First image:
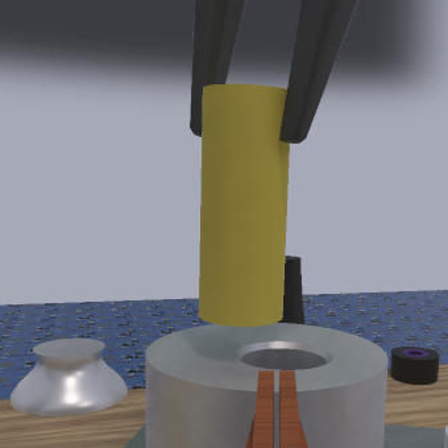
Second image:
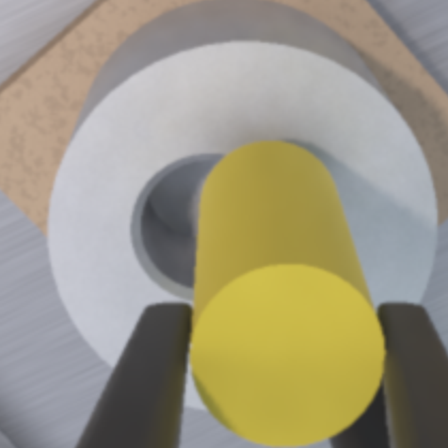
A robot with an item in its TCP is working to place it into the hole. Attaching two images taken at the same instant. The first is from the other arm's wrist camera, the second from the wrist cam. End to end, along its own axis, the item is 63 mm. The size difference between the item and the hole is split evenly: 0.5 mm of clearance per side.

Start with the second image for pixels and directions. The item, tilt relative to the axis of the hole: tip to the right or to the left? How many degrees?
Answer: 1° right
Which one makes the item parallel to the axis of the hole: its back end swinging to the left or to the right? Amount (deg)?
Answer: 1° right
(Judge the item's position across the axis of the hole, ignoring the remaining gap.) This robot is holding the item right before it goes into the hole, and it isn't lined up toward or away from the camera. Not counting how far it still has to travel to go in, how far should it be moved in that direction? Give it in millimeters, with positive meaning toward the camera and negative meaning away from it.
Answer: -6.3 mm
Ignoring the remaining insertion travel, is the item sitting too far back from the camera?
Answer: No.
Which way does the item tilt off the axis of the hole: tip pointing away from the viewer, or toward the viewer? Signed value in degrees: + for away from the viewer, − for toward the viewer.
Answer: 1
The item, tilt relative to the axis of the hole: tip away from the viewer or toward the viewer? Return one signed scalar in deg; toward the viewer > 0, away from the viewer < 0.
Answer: -1
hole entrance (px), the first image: (283, 354)
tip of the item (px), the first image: (240, 315)
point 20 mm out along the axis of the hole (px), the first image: (285, 287)
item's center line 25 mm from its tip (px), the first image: (243, 229)
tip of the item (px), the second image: (269, 208)
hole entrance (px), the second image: (209, 229)
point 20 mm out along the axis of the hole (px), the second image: (210, 268)
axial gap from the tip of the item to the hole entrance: 11.4 mm
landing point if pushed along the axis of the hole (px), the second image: (265, 188)
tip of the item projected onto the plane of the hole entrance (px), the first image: (240, 353)
